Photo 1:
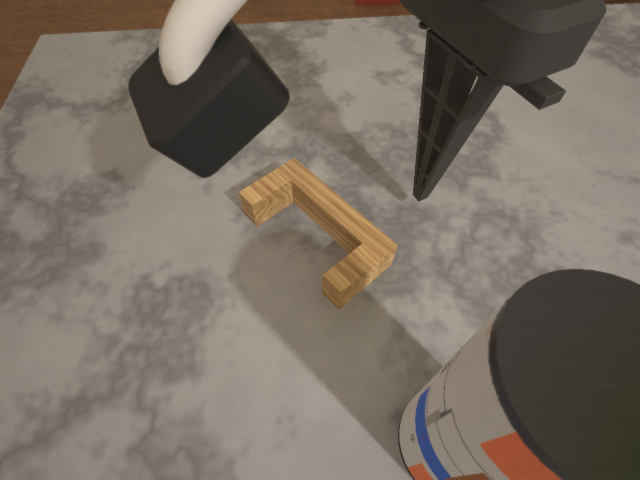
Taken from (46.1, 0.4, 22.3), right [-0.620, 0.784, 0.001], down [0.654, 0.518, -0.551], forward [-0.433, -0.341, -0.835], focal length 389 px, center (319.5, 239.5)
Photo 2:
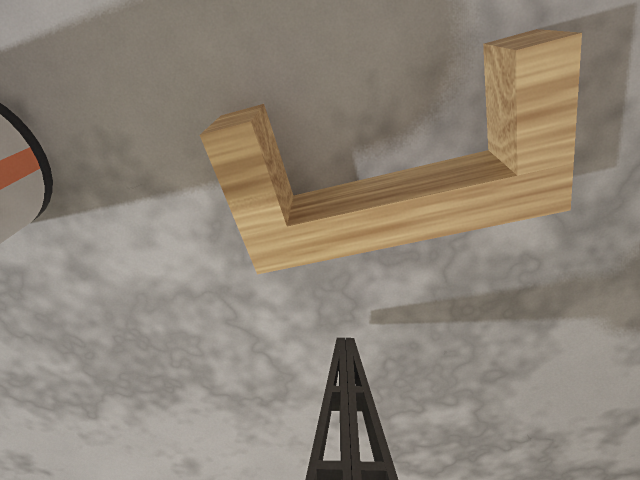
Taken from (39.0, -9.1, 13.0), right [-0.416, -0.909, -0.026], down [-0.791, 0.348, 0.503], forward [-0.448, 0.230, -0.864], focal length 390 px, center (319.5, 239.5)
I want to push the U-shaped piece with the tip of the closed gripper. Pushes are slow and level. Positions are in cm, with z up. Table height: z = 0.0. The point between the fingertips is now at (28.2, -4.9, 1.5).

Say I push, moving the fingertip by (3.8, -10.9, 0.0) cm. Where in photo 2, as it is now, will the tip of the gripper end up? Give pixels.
(634, 152)

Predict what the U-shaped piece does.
It slides along with almost no turn.

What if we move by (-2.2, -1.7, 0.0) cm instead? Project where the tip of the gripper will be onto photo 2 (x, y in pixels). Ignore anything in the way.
(402, 368)

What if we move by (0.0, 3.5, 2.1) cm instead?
(261, 411)

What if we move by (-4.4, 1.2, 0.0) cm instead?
(357, 416)

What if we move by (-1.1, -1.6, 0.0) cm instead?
(391, 352)
